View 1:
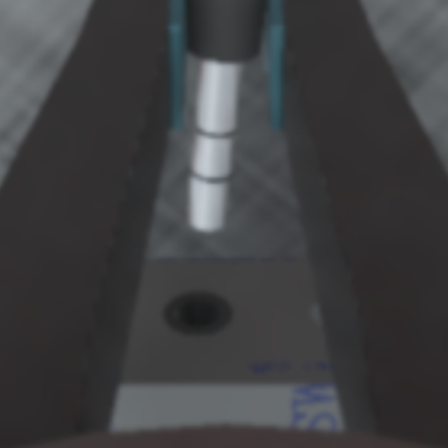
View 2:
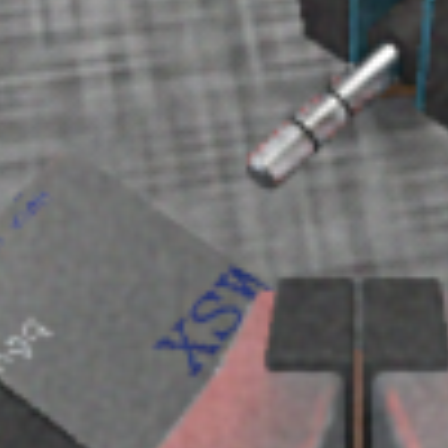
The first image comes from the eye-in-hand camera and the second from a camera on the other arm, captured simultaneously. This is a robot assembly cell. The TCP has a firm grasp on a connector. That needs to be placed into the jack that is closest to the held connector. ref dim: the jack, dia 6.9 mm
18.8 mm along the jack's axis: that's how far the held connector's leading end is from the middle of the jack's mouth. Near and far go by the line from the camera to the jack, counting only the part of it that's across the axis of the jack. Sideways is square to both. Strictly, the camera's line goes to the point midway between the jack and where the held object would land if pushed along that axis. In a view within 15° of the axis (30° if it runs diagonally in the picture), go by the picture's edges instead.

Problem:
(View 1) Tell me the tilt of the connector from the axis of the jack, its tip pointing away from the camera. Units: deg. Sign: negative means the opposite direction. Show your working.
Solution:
Tip at (207, 223)
30 mm back along its center line: (222, 46)
If it were straight, that would be at (206, 45)
The difference has a component of 0.6 px closer to the camera
At about 3.14 px/mm, that's 0.6 / 3.14 = 0.2 mm
Its back end leans asin(0.2 / 30) = 0° that way
So: 0
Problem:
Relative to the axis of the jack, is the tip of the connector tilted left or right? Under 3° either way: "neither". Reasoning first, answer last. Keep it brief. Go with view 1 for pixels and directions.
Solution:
Tip at (207, 223)
30 mm back along its center line: (222, 46)
If it were straight, that would be at (206, 45)
The difference has a component of 16.6 px right
At about 6.93 px/mm, that's 16.6 / 6.93 = 2.4 mm
Its back end leans asin(2.4 / 30) = 5° that way, so its tip points left
So: Left
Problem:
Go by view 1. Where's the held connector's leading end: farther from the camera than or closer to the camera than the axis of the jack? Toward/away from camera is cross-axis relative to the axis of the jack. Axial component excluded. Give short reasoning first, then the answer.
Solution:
View 1: tip at (207, 223), jack at (198, 313)
View 2: tip at (257, 177), jack at (167, 268)
Let g be the gap along the axis, d the offset away from view 1's camera, and s the offset to the right in view 1
s ≈ 1.6 mm
In view 1 it looks 13.0 mm out along the axis: 0.8 g + 0.61 d = 13.0
In view 2 it looks 18.9 mm out along the axis: 0.95 g - 0.29 d + 0.13 s = 18.9
Solving: g = 18.7 mm, d = -3.2 mm
So: Closer
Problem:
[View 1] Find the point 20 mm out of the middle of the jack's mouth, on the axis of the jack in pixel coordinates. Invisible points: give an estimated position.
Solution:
(196, 204)
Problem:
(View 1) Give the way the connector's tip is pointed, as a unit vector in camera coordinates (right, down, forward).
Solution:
[-0.08, 0.94, 0.34]
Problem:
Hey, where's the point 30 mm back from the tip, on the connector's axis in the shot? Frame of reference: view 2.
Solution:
(393, 56)
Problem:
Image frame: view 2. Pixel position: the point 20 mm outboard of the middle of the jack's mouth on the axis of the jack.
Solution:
(255, 177)
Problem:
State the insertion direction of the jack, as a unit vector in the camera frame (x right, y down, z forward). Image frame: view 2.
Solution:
[-0.62, 0.72, -0.31]
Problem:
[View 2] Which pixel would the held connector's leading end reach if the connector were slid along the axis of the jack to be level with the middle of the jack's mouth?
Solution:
(174, 263)
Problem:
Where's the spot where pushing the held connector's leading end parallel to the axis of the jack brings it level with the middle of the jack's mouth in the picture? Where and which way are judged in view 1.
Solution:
(208, 325)
